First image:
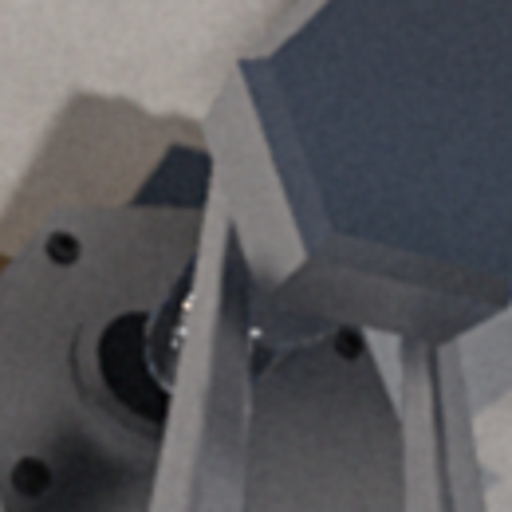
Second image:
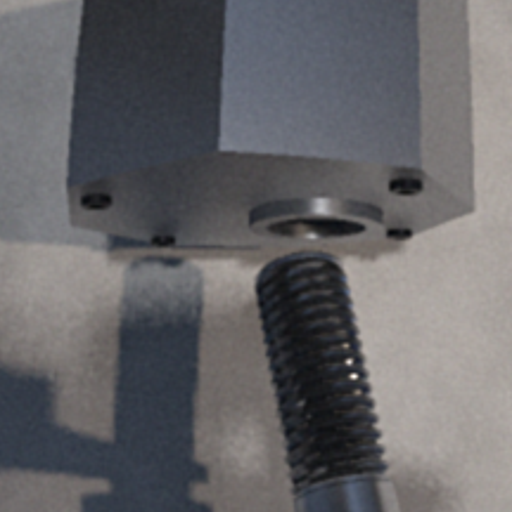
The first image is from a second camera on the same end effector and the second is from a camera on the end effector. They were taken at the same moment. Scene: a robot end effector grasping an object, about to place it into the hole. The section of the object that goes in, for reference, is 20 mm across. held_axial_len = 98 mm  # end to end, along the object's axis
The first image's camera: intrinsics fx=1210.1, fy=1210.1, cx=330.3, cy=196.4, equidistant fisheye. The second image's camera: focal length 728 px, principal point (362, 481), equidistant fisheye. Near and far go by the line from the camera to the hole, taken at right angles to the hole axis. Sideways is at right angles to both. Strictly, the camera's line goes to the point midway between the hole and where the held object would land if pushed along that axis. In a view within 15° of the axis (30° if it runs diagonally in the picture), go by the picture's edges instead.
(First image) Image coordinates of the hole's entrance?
(156, 366)

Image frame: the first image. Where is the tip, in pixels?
(203, 346)

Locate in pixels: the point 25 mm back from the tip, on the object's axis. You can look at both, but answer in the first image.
(240, 309)

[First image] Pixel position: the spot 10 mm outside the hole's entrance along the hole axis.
(183, 336)

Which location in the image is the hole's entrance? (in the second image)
(316, 228)

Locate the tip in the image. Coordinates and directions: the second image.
(298, 274)

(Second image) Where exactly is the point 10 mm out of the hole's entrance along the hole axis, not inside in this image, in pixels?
(316, 274)

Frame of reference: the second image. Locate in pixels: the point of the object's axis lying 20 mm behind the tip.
(315, 358)

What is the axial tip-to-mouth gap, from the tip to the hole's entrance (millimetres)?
10.1

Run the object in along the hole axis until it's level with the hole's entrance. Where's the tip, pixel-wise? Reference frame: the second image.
(299, 228)

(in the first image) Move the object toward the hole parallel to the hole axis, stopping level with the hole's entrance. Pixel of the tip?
(176, 375)

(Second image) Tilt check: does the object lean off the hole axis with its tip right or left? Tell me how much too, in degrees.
9.9 degrees left

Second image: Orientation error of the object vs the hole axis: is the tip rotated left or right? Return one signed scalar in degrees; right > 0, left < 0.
-9.9

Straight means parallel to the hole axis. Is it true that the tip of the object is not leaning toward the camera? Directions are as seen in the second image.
Yes

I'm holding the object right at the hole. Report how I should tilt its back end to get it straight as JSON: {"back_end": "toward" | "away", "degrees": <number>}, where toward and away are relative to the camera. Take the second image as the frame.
{"back_end": "away", "degrees": 22.3}

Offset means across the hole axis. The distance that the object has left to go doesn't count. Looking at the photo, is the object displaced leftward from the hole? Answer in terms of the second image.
Yes

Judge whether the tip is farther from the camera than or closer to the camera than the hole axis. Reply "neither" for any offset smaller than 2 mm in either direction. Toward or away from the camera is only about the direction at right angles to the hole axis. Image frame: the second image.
neither

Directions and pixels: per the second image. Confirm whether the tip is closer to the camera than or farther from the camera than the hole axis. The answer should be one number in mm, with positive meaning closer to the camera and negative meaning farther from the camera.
0.3
